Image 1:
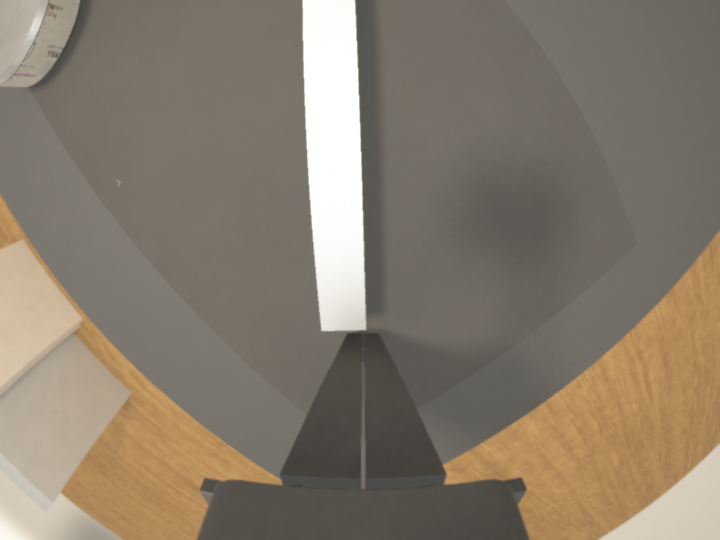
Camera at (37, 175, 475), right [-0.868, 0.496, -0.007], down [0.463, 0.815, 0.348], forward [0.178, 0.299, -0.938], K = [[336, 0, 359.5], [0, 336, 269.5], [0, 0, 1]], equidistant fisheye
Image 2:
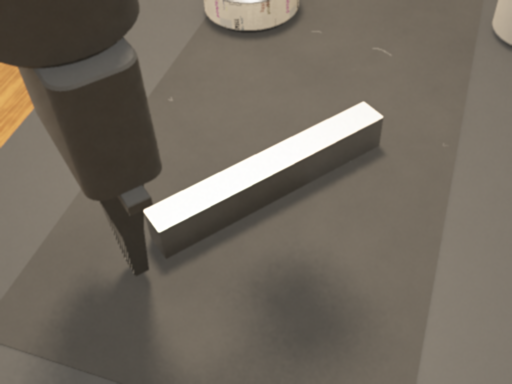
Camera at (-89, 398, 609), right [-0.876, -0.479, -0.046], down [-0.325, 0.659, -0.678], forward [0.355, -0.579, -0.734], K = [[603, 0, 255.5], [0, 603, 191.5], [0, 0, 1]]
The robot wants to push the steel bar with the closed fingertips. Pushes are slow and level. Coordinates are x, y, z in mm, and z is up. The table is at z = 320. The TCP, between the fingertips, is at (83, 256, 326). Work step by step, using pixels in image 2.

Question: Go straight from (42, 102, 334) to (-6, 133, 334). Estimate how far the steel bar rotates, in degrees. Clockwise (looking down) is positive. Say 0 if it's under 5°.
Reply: Center of mass: (271, 175)
Path: (312, 118) to (361, 168)
Looking along the push, its line passes 52 mm left of the center of mass.
Pushing on the left turns it clockwise.
Answer: 29
